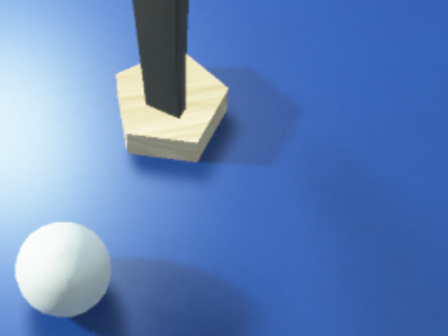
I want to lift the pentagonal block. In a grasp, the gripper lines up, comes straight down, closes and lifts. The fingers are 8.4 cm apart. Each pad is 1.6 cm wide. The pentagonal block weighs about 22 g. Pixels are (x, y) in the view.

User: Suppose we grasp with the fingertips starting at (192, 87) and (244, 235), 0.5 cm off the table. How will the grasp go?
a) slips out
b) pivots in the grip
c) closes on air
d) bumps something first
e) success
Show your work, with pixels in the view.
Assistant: Way in: a finger hits the pentagonal block at (204, 70).
Answer: d
